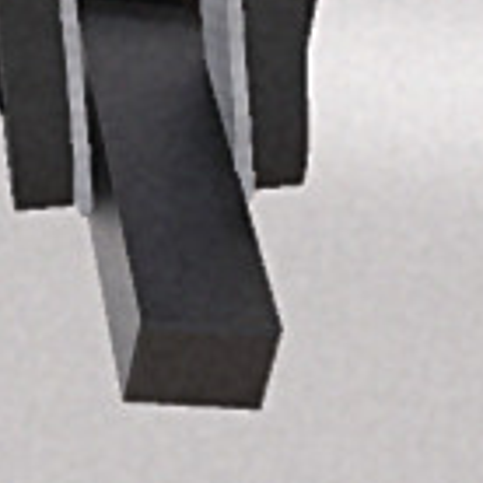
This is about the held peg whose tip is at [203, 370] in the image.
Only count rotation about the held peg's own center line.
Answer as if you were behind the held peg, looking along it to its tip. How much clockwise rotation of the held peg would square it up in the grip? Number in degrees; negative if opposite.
+12
